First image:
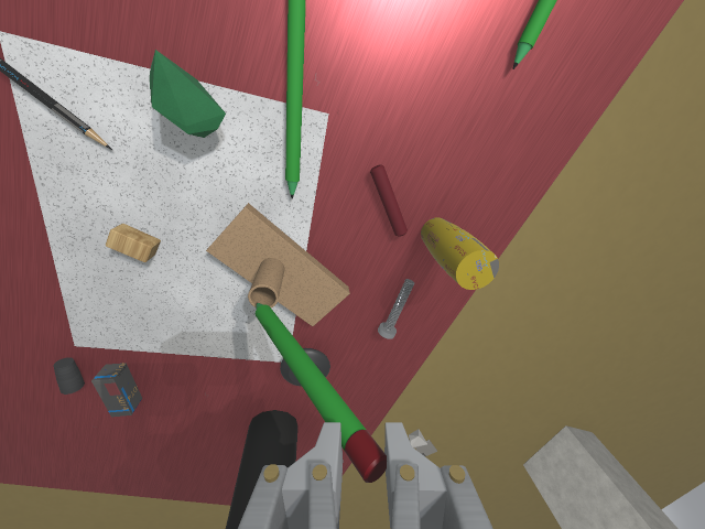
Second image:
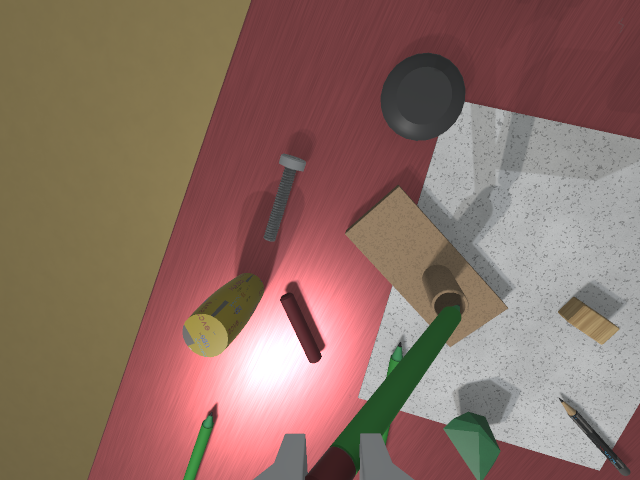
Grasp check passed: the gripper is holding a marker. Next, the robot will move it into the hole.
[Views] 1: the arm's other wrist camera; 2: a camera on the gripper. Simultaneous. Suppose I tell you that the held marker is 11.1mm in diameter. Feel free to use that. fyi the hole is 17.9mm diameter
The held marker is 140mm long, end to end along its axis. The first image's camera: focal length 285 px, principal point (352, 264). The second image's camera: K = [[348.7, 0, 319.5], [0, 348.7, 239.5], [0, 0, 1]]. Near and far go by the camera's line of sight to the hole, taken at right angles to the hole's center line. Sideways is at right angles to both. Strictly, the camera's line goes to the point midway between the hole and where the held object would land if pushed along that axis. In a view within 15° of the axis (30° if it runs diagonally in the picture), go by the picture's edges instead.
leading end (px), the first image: (256, 302)
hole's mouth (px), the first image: (263, 297)
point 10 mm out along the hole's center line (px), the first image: (260, 305)
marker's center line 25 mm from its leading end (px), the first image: (268, 319)
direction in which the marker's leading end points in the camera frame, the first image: [-0.56, -0.32, 0.76]
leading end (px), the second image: (459, 305)
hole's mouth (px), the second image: (450, 306)
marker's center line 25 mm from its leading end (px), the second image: (445, 323)
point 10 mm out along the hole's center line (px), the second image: (453, 313)
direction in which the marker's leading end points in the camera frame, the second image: [0.60, -0.25, 0.76]
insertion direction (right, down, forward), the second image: [0.16, -0.25, 0.96]
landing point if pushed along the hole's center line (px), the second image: (458, 303)
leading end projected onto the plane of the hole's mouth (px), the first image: (257, 300)
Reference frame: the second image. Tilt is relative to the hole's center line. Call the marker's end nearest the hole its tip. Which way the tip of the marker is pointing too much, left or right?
It points too much to the right.
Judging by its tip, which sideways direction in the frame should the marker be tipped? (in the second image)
Left
